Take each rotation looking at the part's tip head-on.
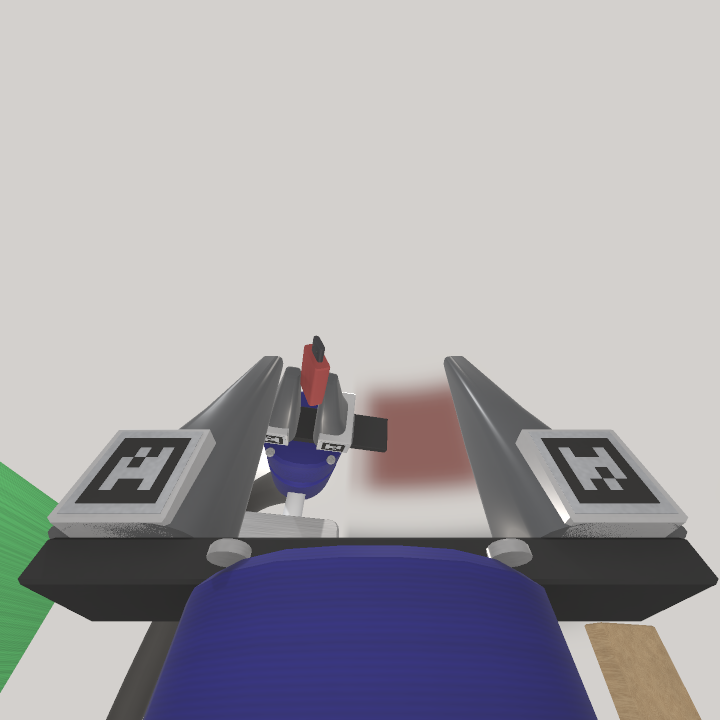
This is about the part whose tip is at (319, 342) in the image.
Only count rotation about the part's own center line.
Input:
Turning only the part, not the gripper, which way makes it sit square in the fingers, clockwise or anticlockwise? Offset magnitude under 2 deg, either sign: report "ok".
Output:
clockwise
